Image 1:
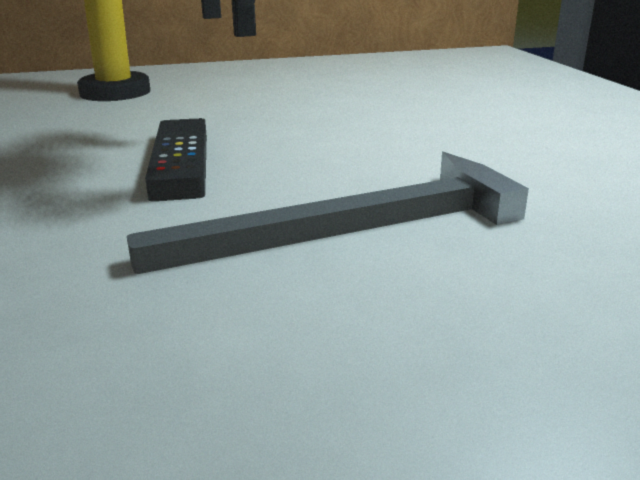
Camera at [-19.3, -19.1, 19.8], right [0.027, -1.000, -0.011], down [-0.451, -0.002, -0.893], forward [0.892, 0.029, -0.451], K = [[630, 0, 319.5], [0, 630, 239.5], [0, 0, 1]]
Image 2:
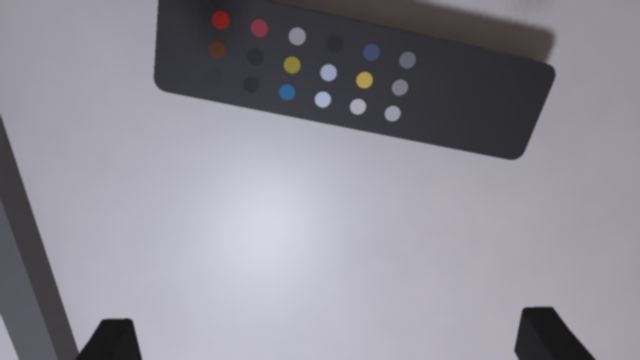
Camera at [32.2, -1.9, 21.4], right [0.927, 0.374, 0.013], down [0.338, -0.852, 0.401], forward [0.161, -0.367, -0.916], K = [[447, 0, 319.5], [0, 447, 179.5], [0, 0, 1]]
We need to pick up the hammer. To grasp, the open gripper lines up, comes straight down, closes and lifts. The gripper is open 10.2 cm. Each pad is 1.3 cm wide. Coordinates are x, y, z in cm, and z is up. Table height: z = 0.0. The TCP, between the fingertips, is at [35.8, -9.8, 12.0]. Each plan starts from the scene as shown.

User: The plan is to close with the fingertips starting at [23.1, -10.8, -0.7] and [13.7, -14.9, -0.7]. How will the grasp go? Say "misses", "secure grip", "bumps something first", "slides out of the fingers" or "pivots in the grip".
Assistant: bumps something first

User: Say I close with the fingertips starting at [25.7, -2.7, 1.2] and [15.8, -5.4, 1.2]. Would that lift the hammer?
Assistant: No.

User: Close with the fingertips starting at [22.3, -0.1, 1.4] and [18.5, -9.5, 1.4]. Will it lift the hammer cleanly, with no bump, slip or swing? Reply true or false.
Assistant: false
